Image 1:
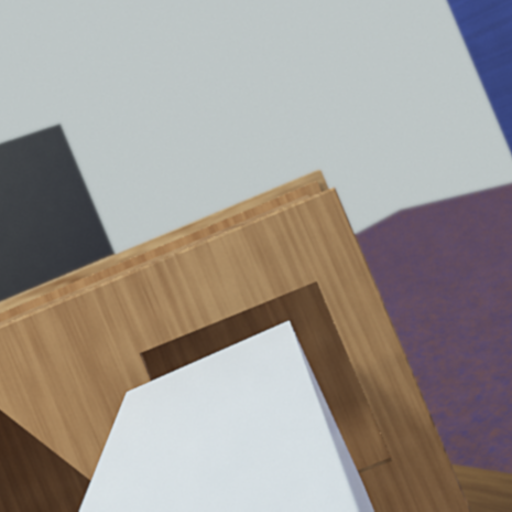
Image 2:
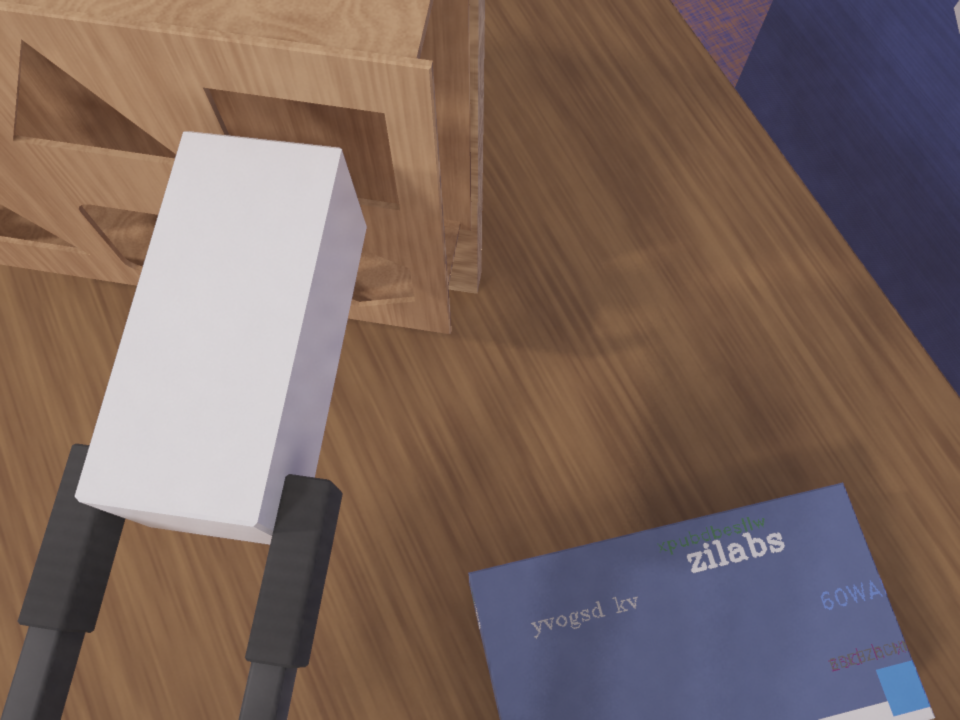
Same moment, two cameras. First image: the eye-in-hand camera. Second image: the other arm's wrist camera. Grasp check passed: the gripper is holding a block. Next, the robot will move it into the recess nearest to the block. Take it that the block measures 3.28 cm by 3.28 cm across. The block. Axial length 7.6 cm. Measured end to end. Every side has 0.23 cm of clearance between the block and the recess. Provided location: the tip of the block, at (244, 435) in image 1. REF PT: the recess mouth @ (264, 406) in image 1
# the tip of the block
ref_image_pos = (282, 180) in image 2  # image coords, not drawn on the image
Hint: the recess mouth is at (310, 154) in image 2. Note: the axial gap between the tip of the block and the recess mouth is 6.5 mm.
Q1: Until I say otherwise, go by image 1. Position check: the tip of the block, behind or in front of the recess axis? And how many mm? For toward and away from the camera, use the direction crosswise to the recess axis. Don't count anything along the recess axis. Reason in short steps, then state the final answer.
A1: Image 1: tip at (244, 435), recess at (264, 406)
Image 2: tip at (282, 180), recess at (310, 154)
Let g be the gap along the axis, d the offset away from image 1's camera, and s the offset to the right in image 1
s ≈ -4.0 mm
In image 1 it looks 5.0 mm out along the axis: 0.32 g + 0.95 d + 0.04 s = 5.0
In image 2 it looks 7.2 mm out along the axis: 0.86 g + 0.51 d + 0.03 s = 7.2
Solving: g = 6.6 mm, d = 3.2 mm
Final answer: Behind, 3.2 mm
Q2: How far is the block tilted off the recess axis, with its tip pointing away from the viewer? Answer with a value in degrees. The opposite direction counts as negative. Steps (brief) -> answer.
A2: Tip at (244, 435)
20 mm back along its center line: (247, 484)
If it were straight, that would be at (243, 481)
The difference has a component of 2.6 px away from the viewer
At about 6.23 px/mm, that's 2.6 / 6.23 = 0.4 mm
Its rear end leans asin(0.4 / 20) = 1° that way, so its tip points toward the viewer
Final answer: -1
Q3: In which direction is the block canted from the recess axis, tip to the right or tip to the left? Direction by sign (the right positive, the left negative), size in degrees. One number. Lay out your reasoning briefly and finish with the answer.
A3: Tip at (244, 435)
20 mm back along its center line: (247, 484)
If it were straight, that would be at (243, 481)
The difference has a component of 4.1 px to the right
At about 6.3 px/mm, that's 4.1 / 6.3 = 0.7 mm
Its rear end leans asin(0.7 / 20) = 2° that way, so its tip points to the left
Final answer: -2
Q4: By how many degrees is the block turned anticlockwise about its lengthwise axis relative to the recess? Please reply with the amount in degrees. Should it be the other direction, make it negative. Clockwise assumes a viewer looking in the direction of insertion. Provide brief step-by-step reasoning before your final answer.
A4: Across its tip, its midline runs from (167, 468) to (321, 402)
Matched to the recess, that would run from (166, 466) to (322, 404)
So it's rolled about 2° anticlockwise
Final answer: 2
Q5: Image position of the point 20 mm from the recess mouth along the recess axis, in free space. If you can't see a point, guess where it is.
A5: (266, 446)
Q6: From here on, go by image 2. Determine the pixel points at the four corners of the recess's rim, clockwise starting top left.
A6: (202, 87), (384, 113), (400, 210), (249, 188)
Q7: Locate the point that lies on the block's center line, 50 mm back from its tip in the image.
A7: (229, 395)
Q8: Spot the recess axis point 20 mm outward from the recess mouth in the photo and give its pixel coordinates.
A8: (288, 233)
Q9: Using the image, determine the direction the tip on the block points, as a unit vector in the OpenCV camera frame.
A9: [0.14, -0.94, 0.32]
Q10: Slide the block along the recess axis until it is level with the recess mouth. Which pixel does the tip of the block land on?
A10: (289, 155)
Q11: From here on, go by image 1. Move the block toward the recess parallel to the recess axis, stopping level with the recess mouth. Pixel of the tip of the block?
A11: (244, 423)
